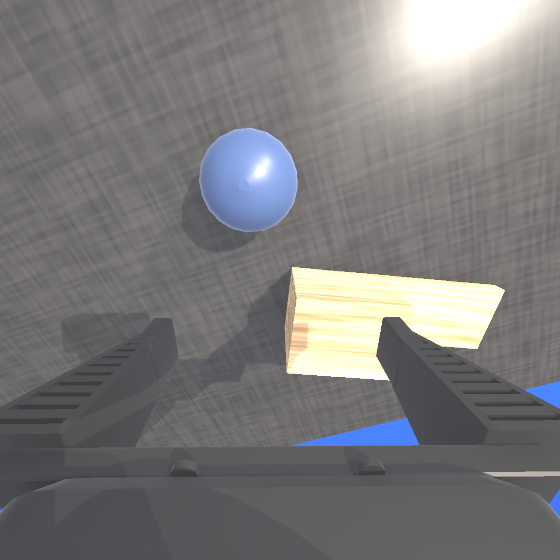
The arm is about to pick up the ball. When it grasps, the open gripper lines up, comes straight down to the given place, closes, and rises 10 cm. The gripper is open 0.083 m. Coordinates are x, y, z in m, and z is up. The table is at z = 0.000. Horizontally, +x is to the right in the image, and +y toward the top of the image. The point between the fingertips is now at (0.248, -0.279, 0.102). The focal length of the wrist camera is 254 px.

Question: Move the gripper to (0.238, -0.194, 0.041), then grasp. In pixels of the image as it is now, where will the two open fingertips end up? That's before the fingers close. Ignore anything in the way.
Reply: (175, 123) and (340, 124)

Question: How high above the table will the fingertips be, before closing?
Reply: 0.041 m

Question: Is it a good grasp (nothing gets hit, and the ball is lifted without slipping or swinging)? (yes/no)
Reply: no
